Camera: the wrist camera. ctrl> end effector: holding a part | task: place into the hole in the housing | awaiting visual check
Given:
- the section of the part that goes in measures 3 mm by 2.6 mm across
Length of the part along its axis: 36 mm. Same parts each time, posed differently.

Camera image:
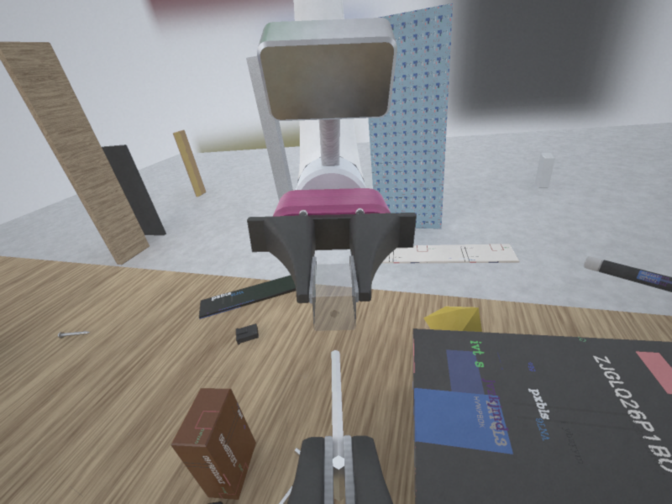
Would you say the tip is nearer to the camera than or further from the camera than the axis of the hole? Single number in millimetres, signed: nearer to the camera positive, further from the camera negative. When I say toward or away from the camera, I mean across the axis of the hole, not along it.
0.0
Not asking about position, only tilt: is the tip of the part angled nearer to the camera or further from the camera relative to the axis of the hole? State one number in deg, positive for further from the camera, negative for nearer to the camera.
0.0
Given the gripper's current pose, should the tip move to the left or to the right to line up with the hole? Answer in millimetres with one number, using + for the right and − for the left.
0.0
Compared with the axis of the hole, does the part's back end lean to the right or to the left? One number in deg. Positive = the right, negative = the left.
0.0
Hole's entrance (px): [334, 313]
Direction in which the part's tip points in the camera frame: [-0.01, -0.45, 0.89]

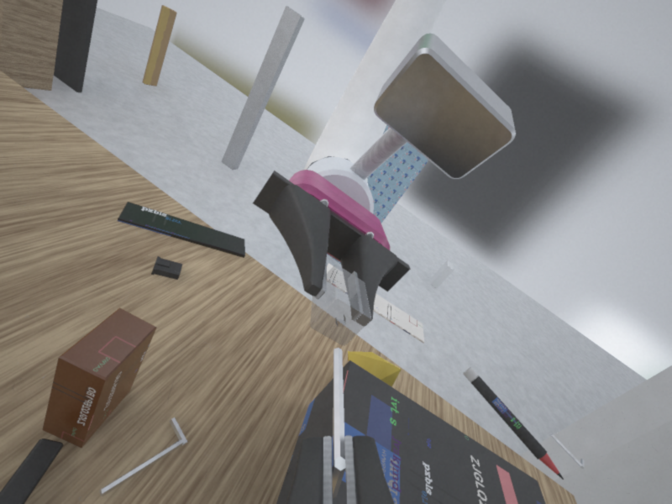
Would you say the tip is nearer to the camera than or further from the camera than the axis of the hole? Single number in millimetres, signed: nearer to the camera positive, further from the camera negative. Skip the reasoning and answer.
+1.1
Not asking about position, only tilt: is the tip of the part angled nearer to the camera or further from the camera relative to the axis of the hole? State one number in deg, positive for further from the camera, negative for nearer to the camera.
-2.2
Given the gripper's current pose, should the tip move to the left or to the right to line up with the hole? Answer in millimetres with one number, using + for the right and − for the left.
+1.5
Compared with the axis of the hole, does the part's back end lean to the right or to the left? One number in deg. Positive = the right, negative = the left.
-1.0
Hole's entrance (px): [340, 323]
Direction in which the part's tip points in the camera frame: [0.00, -0.49, 0.87]

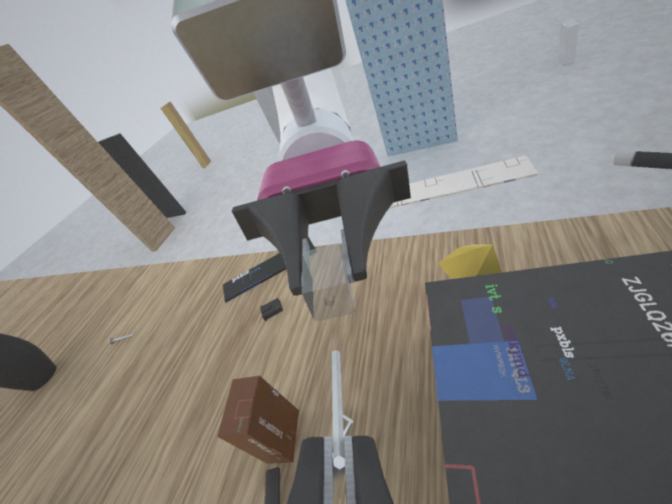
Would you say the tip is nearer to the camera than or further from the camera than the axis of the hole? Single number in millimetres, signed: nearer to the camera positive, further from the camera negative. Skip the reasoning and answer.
-2.6
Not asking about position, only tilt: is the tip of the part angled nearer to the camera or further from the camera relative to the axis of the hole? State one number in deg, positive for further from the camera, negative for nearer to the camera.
+10.5
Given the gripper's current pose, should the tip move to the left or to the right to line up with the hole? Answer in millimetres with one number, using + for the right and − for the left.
-0.8
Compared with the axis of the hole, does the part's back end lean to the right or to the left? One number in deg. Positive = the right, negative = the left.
-2.4
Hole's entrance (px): [329, 303]
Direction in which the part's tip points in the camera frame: [-0.01, -0.45, 0.89]

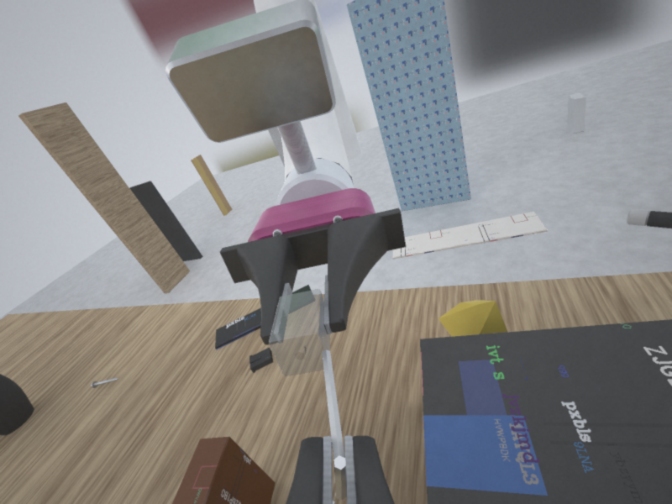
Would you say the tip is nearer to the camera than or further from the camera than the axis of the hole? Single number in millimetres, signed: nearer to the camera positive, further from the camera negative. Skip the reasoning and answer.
+2.7
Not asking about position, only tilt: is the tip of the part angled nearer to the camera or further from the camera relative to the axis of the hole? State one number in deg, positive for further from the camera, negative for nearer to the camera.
+0.9
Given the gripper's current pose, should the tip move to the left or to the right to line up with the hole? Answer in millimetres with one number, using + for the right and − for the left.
-8.6
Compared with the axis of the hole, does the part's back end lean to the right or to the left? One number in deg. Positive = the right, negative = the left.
+6.2
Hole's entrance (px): [299, 356]
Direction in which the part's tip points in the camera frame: [-0.11, -0.46, 0.88]

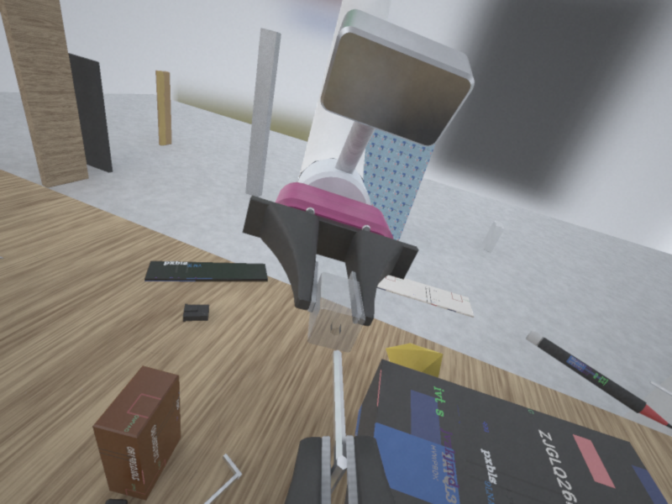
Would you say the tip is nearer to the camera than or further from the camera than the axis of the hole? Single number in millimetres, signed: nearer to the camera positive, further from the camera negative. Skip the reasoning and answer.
-0.2
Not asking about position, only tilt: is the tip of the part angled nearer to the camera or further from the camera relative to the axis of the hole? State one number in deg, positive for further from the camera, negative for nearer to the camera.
-0.2
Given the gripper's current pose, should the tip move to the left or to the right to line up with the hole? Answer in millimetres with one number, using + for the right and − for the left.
0.0
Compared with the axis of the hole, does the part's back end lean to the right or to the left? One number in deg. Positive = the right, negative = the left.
-0.3
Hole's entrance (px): [335, 331]
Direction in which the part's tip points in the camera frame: [-0.01, -0.45, 0.89]

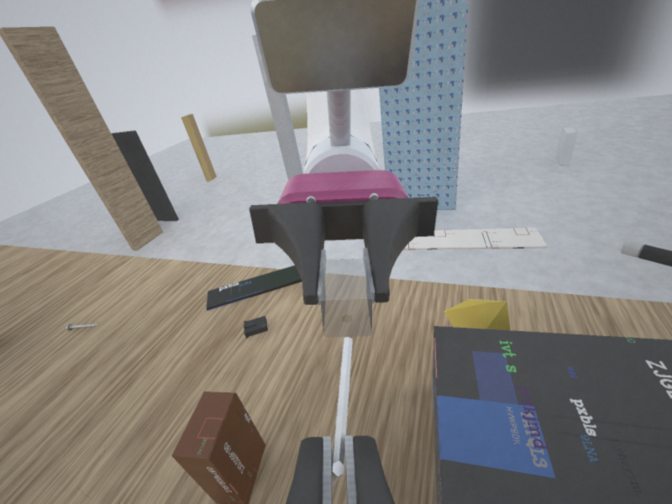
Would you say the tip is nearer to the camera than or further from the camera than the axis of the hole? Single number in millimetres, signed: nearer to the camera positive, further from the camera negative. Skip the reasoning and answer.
-1.3
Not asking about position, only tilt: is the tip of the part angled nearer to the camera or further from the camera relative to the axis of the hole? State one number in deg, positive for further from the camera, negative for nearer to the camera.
-11.4
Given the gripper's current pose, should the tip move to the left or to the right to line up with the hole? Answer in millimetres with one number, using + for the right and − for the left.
-0.1
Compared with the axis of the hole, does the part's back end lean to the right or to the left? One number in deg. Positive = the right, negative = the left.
-6.1
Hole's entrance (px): [346, 318]
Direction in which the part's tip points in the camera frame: [0.11, -0.66, 0.74]

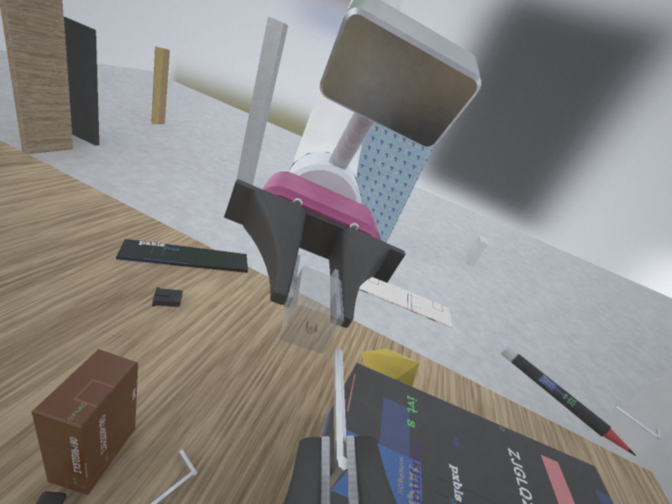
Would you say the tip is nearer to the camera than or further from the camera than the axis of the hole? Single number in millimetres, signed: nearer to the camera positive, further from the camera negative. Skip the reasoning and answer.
-4.9
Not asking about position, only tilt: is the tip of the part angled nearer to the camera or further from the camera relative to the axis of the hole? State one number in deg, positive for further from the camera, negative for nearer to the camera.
-1.2
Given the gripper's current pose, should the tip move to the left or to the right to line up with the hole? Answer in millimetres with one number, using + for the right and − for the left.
-8.9
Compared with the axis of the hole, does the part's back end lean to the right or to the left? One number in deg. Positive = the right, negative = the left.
-0.4
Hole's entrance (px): [311, 330]
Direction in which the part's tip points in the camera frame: [-0.01, -0.47, 0.88]

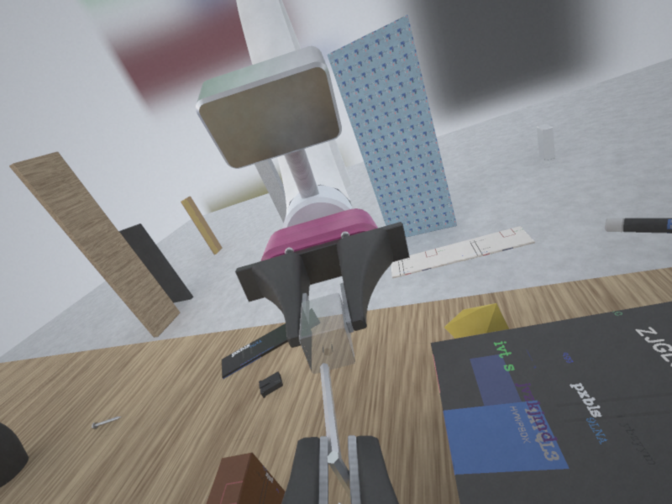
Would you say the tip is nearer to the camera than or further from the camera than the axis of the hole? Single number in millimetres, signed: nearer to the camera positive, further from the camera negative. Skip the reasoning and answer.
+0.1
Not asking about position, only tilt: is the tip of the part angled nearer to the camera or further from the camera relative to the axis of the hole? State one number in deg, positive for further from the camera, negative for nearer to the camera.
+6.0
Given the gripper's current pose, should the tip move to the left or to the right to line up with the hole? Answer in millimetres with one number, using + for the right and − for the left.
+1.4
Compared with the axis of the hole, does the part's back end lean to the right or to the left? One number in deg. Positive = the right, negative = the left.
+2.8
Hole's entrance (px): [327, 351]
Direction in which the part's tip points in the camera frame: [-0.10, -0.27, 0.96]
